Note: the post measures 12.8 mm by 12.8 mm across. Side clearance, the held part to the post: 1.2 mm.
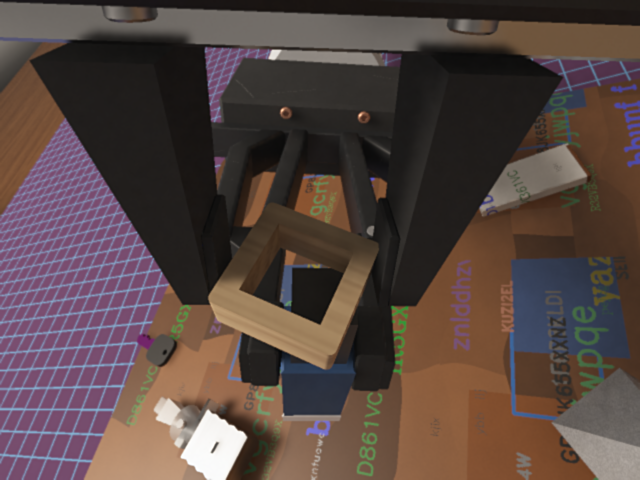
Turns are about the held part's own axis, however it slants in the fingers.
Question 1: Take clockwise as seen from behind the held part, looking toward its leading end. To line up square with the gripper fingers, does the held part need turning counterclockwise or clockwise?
counterclockwise
